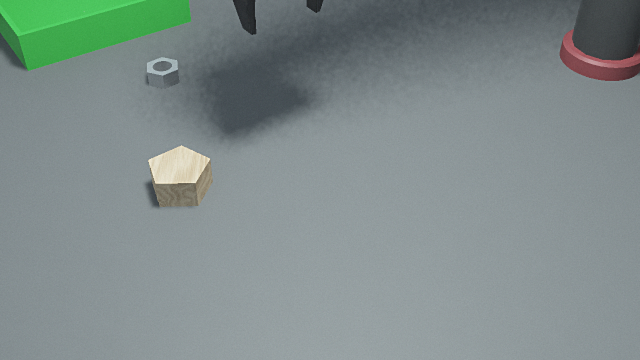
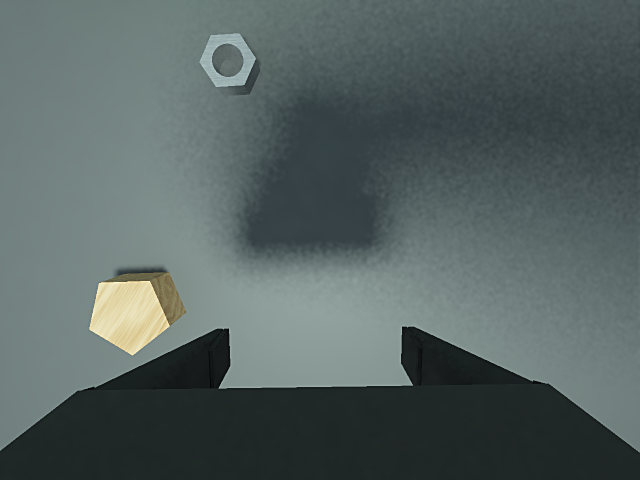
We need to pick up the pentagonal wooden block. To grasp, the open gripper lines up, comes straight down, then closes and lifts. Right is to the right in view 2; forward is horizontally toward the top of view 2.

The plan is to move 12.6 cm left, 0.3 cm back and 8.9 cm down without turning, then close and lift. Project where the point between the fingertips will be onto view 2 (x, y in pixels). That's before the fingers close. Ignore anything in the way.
[126, 288]

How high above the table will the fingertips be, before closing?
3.0 cm

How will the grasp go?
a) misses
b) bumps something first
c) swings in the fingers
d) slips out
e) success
a

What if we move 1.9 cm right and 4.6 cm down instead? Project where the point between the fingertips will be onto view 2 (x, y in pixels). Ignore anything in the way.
[352, 305]

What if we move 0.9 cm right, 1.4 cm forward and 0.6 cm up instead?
[343, 315]

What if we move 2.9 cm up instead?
[316, 395]

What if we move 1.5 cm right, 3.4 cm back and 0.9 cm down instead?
[352, 412]
